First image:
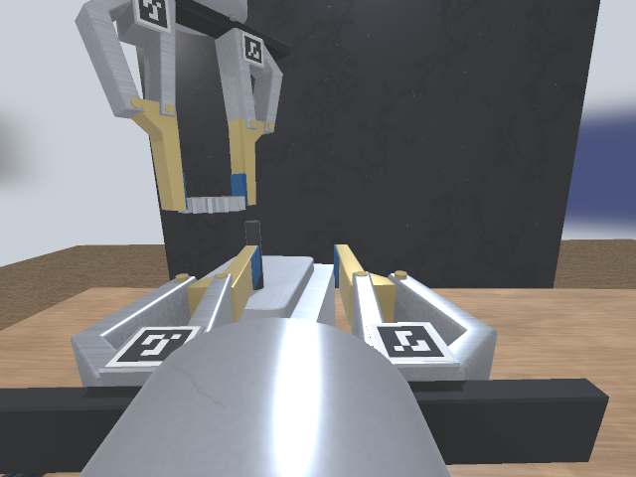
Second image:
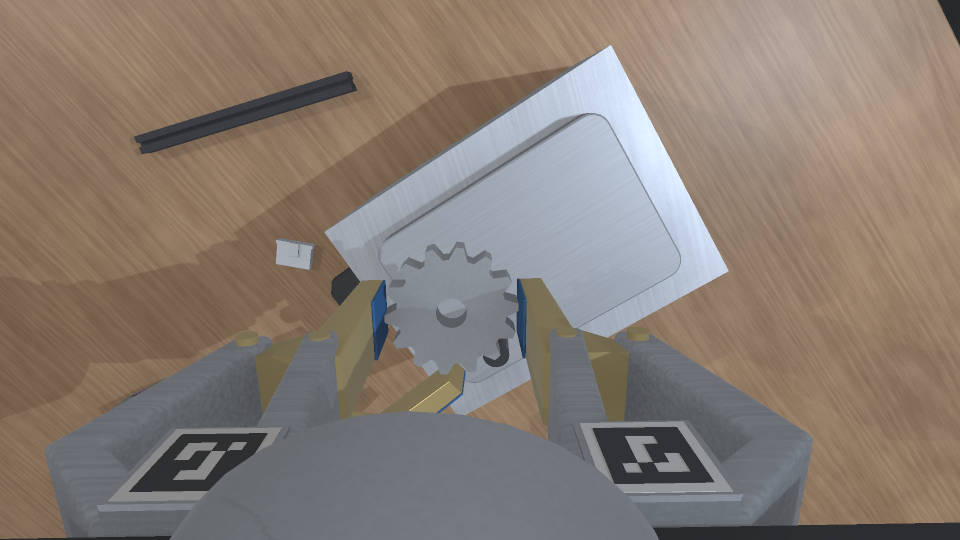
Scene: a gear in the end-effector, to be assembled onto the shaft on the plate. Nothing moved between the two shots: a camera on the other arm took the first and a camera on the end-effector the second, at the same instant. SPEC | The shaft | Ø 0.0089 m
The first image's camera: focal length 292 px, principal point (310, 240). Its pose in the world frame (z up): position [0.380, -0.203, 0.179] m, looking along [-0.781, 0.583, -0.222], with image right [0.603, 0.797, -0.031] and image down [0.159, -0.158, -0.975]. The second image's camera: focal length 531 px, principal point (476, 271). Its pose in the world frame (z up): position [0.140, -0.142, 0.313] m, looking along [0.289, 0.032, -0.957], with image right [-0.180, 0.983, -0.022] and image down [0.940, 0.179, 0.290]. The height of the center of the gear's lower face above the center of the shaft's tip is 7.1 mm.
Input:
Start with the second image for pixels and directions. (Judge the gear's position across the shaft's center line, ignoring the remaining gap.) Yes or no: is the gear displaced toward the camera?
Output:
Yes
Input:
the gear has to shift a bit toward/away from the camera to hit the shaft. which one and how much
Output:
away, 20 mm
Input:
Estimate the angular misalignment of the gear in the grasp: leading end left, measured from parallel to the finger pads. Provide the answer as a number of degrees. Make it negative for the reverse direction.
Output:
0
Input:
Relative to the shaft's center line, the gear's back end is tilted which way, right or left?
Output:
right
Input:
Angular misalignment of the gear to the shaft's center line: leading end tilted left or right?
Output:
left
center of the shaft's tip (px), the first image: (252, 221)
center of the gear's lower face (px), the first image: (213, 210)
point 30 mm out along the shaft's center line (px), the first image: (248, 171)
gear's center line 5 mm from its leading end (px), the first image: (212, 202)
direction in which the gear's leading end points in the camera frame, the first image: [0.02, 0.98, 0.18]
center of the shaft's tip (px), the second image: (496, 355)
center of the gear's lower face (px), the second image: (452, 304)
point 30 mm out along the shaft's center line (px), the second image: (497, 402)
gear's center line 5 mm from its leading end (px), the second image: (451, 309)
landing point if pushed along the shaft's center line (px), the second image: (453, 296)
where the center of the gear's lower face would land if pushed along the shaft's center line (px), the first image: (214, 221)
